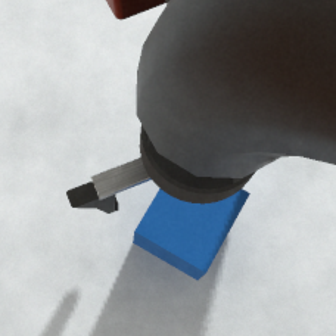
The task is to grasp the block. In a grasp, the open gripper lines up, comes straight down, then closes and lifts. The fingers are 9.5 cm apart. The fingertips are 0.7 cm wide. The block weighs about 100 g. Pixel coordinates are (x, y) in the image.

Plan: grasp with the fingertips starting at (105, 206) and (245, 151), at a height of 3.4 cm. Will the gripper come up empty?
Yes
